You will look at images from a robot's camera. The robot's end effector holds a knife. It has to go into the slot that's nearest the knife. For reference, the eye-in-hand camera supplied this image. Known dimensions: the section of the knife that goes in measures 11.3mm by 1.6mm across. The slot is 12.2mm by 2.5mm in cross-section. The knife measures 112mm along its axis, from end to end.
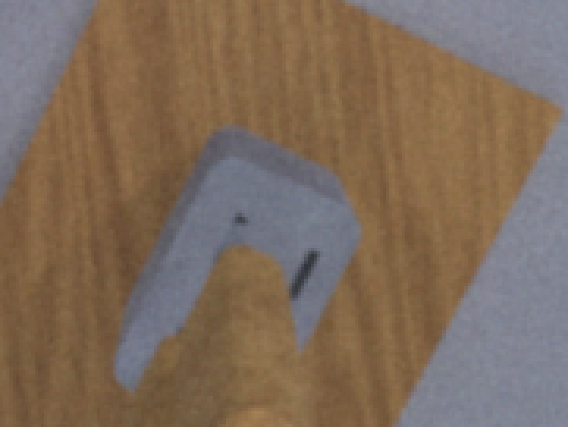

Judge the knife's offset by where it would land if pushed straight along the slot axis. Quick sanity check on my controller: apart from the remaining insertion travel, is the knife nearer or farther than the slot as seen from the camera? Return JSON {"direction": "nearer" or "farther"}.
{"direction": "nearer"}
